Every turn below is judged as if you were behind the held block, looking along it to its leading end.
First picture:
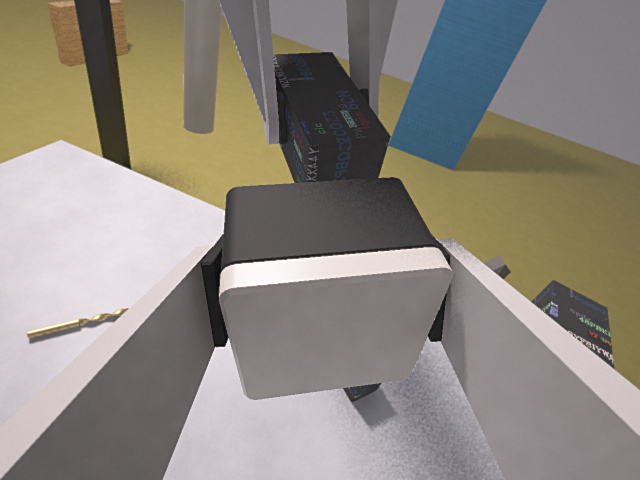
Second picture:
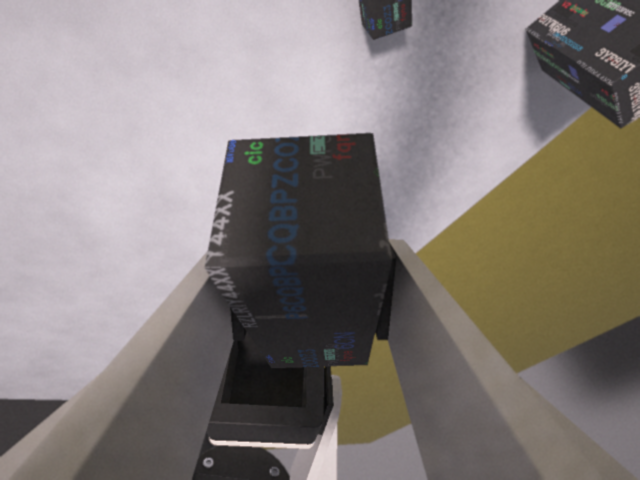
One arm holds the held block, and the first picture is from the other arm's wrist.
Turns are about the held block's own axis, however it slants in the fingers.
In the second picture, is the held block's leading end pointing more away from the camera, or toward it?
away

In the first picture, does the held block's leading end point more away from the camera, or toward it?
toward
